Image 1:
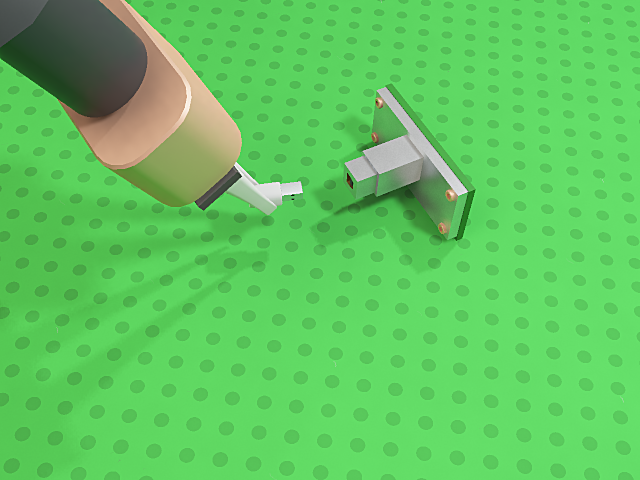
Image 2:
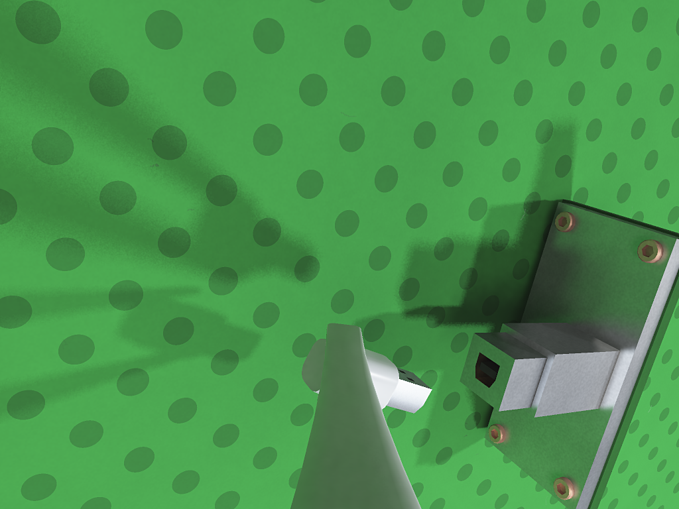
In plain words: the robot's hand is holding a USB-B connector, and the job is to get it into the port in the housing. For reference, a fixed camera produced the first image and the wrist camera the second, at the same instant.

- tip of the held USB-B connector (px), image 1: (301, 190)
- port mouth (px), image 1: (350, 181)
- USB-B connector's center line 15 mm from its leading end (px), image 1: (275, 194)
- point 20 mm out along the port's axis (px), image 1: (319, 193)
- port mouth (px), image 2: (485, 370)
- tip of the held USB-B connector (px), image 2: (415, 394)
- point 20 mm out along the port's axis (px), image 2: (431, 374)
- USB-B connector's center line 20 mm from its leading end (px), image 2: (353, 375)
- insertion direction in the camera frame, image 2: [0.85, 0.05, 0.52]
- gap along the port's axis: 31.3 mm
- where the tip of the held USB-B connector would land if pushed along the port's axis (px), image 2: (506, 385)
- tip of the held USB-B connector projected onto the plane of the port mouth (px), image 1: (350, 172)
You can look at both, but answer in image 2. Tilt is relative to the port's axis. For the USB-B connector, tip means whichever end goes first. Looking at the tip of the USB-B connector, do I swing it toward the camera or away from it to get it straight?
Toward
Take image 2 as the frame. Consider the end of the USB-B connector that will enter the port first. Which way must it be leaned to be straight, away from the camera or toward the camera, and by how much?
Toward the camera, 9°
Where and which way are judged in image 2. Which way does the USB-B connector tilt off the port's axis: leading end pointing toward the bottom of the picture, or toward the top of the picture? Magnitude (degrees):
15° down
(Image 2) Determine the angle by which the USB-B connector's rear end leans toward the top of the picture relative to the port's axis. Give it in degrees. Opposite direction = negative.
15
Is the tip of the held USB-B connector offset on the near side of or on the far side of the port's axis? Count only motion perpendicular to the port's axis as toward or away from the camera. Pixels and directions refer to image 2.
near side
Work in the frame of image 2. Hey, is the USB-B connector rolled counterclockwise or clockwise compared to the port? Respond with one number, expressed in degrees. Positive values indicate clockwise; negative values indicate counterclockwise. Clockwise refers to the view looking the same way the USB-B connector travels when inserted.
1
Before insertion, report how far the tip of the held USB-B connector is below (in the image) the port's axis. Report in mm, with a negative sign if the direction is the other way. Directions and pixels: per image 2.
4.4
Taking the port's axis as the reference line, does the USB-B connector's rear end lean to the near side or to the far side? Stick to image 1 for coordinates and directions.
far side
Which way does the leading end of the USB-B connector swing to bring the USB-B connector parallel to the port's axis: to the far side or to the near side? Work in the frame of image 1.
far side
